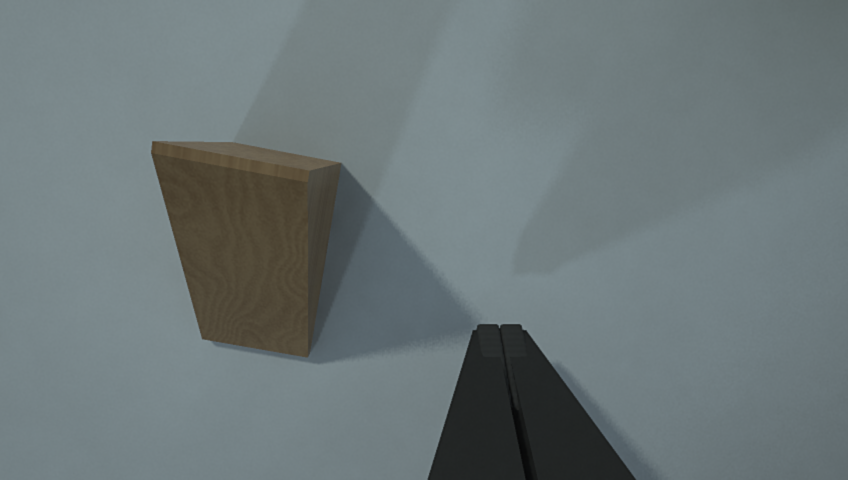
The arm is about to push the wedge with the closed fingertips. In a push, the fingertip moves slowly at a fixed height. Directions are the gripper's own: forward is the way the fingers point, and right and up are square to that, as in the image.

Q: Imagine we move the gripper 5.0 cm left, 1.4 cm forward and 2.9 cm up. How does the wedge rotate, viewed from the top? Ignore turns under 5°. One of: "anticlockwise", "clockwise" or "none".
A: anticlockwise

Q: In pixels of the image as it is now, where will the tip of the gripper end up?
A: (273, 194)
